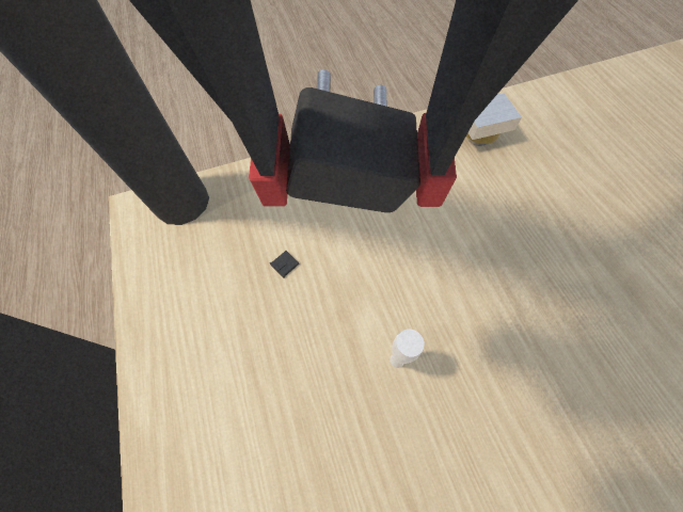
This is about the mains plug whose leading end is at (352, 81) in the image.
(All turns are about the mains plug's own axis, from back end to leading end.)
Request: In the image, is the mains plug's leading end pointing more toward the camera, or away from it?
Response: Away
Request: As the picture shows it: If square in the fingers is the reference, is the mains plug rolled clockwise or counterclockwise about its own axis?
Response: Clockwise
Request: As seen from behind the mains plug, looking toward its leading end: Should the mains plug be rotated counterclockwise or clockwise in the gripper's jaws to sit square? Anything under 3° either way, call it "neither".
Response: Counterclockwise
